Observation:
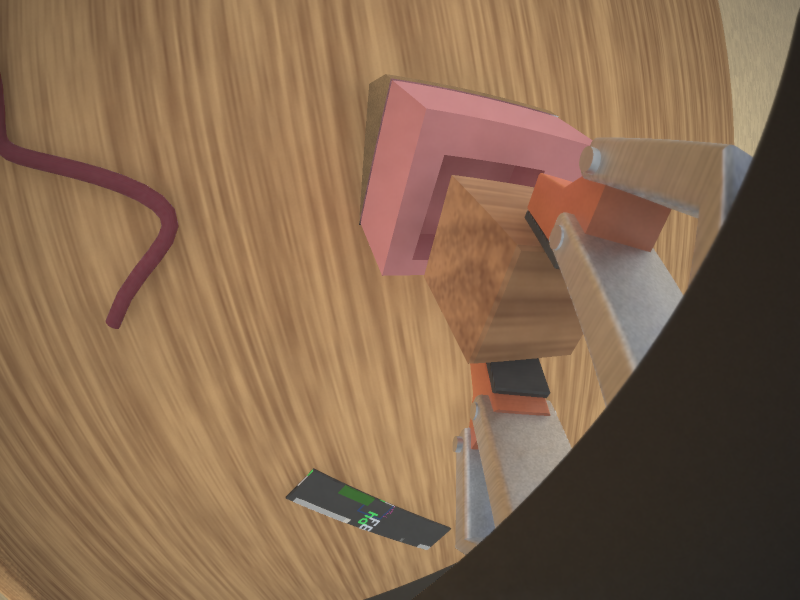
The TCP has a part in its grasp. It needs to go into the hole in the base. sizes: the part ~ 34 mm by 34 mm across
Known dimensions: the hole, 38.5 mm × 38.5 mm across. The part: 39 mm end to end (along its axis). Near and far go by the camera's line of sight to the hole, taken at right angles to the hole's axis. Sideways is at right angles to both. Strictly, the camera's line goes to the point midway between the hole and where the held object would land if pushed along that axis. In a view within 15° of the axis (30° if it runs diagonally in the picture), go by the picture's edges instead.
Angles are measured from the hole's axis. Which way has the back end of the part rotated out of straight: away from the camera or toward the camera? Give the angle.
Toward the camera, 6°

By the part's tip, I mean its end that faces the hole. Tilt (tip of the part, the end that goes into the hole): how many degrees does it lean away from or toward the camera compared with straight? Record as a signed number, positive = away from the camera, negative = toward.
6°

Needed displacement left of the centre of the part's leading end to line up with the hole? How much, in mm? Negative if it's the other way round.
-1.7

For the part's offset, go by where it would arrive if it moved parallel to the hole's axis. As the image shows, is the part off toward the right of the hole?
No

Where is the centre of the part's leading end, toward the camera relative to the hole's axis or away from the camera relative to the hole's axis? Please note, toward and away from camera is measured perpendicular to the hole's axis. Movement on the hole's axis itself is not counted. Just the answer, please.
Toward

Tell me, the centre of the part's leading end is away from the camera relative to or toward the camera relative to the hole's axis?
Toward

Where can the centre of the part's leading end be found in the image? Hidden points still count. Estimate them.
(486, 231)

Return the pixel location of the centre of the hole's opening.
(479, 214)

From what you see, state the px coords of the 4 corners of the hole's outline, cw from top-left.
(444, 154), (545, 170), (504, 260), (412, 259)

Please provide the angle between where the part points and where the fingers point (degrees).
15°

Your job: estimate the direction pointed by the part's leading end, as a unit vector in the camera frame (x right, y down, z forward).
[-0.24, -0.61, 0.75]

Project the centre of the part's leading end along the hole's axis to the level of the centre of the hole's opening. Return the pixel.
(472, 213)
